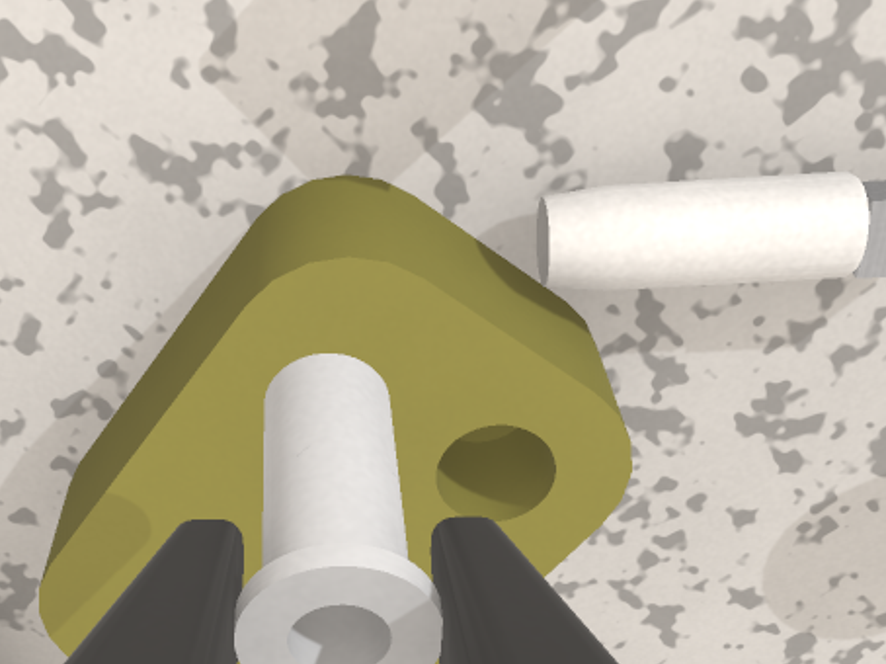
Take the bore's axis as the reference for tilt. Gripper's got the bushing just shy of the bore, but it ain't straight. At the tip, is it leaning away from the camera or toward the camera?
Toward

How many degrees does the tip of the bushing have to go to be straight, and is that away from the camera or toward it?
5°, away from the camera

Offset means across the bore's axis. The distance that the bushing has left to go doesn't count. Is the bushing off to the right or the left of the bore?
It's off to the left.

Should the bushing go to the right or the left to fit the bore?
It should go to the right.

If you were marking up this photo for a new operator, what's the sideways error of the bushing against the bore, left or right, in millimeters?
Left, 14 mm

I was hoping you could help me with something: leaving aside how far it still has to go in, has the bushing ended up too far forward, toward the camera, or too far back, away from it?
forward

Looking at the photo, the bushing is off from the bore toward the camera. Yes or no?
Yes
